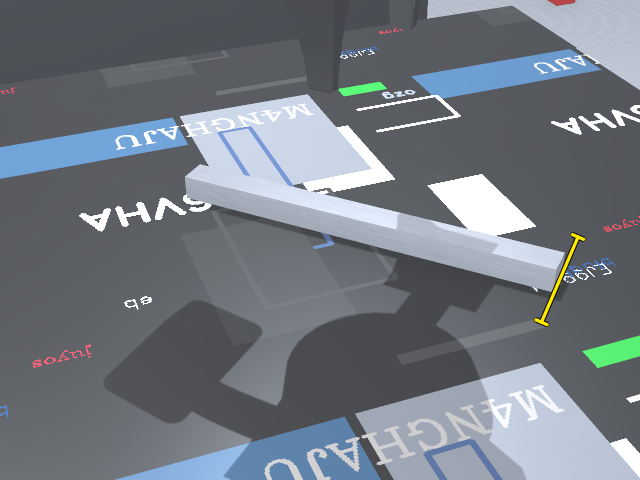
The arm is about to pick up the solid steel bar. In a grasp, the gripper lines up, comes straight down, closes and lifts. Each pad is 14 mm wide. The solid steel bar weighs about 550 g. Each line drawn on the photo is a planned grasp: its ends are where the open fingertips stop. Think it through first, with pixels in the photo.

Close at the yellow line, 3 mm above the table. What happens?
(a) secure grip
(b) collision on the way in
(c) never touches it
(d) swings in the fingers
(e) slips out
Open fingertips: (541, 322) and (578, 236)
Way in: clear.
The fingers overlap it by 13 mm from their tips.
Width at the pads: 17 mm
Once gripped, the pads press on it head-on.
Weight: about 550 g
Center of mass: (362, 223), 120 mm horizontally from the middle of where it's gripped
That's more twist than the pads can resist.
Answer: d
